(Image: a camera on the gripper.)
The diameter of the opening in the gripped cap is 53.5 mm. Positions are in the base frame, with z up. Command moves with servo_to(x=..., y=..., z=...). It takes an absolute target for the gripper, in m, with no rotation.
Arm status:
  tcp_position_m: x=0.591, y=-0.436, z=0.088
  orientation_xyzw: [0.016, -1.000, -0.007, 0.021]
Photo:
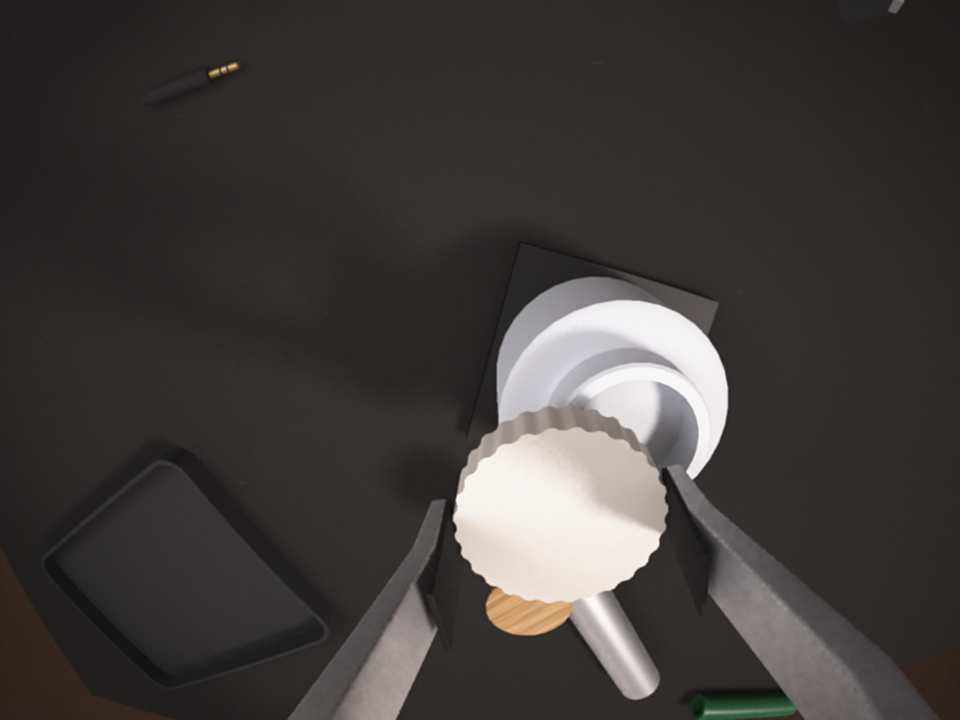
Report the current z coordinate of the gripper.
0.088
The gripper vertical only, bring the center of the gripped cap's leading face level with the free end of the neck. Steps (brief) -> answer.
Now at x=0.591, y=-0.436, z=0.088
Move by x=0.000, y=0.000, z=-0.008
x: 0.591 + 0.000 = 0.591
y: -0.436 + 0.000 = -0.436
z: 0.088 - 0.008 = 0.080
Answer: servo_to(x=0.591, y=-0.436, z=0.080)
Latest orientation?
[0.016, -1.000, -0.007, 0.021]
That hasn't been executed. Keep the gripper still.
servo_to(x=0.591, y=-0.436, z=0.088)
